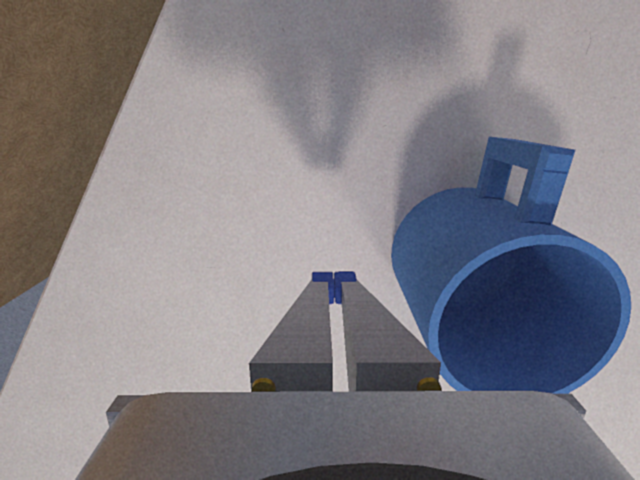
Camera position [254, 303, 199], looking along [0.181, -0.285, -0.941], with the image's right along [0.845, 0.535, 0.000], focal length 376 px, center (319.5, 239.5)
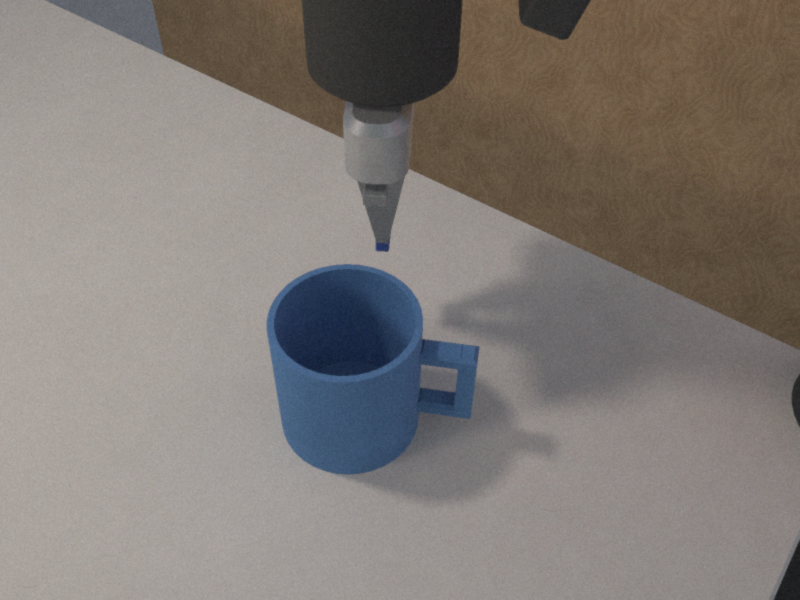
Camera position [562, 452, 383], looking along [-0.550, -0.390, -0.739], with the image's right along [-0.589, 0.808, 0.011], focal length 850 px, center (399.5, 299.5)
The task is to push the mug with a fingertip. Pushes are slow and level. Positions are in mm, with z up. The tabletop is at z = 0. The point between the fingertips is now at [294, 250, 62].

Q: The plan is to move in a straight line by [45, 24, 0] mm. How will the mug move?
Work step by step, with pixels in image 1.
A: The push goes from [333, 279] to [458, 288].
In image 1, it goes mostly right.
The center of mass is at [482, 265]. Projected to the push's height, it's at [511, 293].
The push's line passes through the center of mass.
Pushing right, through the center of mass, slides it with almost no turn.
Answer: It slides along with almost no turn.
